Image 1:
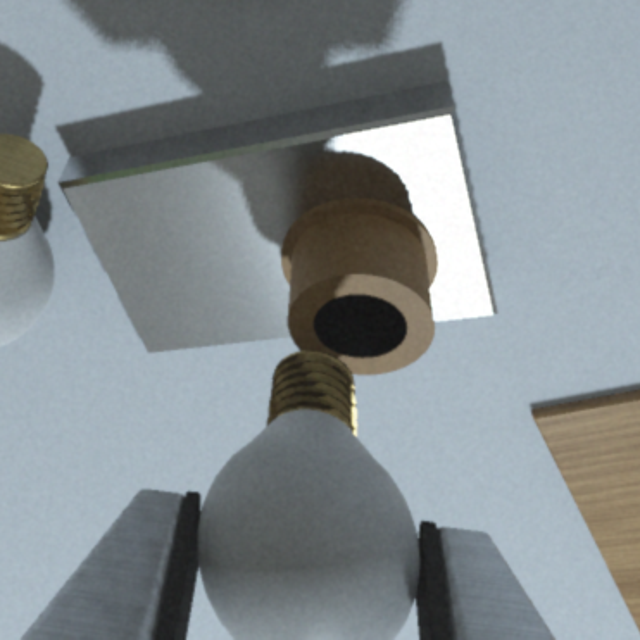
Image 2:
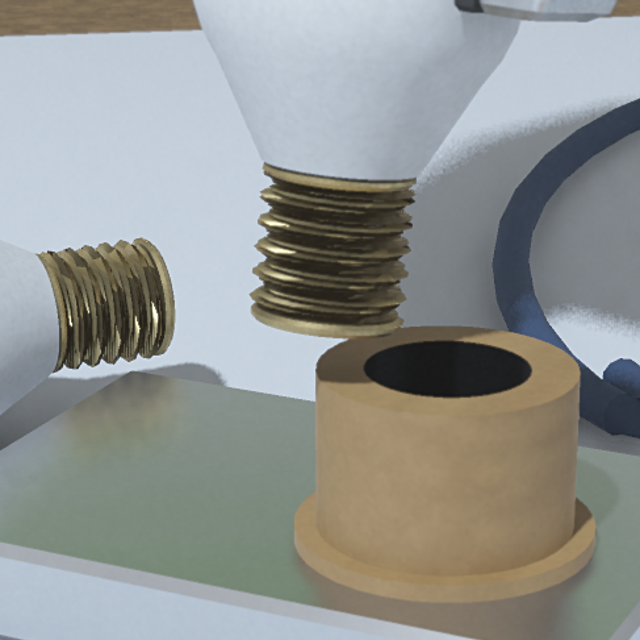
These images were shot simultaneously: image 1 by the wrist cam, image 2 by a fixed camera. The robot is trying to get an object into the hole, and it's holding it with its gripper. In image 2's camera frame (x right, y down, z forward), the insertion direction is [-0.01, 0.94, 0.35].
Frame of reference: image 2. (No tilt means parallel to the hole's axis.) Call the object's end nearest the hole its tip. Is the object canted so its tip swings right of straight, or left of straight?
Left
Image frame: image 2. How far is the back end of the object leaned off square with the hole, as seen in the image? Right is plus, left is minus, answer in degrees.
5°
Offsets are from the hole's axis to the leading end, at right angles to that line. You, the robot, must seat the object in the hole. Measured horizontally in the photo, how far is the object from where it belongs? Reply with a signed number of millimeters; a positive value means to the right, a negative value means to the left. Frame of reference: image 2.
-11.0 mm
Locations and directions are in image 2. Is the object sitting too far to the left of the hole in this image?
Yes
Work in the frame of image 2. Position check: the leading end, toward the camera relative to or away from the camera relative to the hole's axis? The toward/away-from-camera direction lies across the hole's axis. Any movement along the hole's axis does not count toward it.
Toward
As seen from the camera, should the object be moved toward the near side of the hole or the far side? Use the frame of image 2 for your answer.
far
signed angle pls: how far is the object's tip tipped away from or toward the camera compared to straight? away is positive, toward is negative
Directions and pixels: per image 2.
-7°
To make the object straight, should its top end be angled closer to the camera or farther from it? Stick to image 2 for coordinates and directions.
It should be angled closer to the camera.
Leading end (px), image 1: (313, 380)
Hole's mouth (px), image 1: (359, 327)
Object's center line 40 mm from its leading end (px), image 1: (303, 607)
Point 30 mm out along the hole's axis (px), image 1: (364, 495)
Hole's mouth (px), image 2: (447, 368)
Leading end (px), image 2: (325, 322)
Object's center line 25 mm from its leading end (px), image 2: (353, 39)
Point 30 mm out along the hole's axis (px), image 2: (454, 38)
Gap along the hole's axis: 4.9 mm
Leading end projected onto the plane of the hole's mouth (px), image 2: (325, 373)
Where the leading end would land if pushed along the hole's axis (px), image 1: (314, 357)
